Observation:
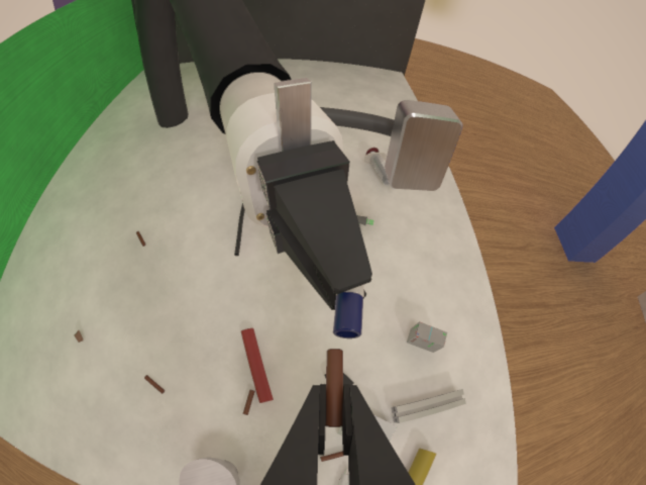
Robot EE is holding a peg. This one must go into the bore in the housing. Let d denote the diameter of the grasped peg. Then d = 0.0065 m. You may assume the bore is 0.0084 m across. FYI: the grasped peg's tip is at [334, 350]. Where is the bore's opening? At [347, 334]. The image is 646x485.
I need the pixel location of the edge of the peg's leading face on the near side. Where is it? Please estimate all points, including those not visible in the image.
[334, 348]
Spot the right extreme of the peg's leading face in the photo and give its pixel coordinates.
[342, 350]
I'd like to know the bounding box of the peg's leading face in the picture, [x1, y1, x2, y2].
[327, 348, 342, 351]
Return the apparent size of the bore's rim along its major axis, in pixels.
22 px
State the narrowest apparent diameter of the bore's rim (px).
7 px
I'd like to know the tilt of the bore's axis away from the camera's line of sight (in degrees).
71°
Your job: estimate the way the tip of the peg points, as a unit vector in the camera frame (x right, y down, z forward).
[0.02, -0.84, 0.54]
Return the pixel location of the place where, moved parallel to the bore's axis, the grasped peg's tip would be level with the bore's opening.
[335, 339]
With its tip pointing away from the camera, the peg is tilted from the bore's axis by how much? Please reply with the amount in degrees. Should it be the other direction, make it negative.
-3
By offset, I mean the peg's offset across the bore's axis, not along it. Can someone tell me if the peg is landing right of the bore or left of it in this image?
It's landing left of it.
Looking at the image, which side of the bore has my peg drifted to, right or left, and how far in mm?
Left, 4.2 mm
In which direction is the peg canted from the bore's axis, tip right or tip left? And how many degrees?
Left, 5°
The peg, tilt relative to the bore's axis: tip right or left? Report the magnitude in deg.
Left, 5°
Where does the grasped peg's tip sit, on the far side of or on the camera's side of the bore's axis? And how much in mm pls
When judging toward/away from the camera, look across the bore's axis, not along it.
Far side, 6.9 mm
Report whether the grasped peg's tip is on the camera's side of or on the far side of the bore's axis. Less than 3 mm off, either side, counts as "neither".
Far side
